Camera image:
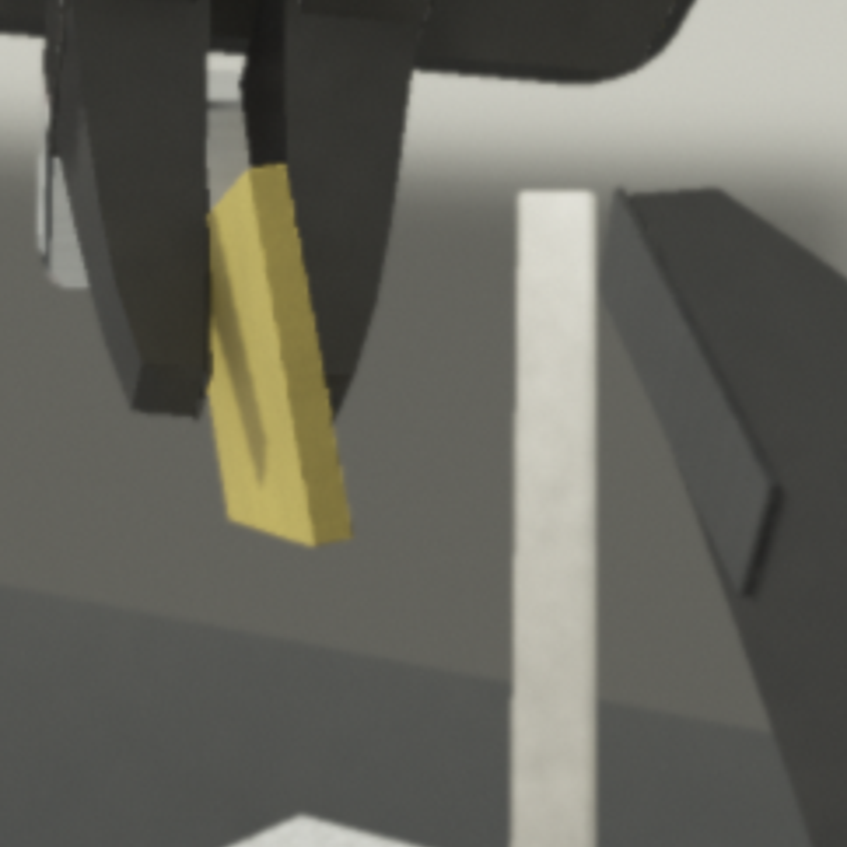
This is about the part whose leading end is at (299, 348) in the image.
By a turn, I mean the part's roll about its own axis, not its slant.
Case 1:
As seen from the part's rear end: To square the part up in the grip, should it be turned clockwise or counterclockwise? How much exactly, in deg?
13° counterclockwise

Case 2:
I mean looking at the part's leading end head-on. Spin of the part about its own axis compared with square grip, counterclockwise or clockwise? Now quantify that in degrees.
13° counterclockwise

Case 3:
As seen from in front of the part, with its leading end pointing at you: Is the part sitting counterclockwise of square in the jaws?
Yes
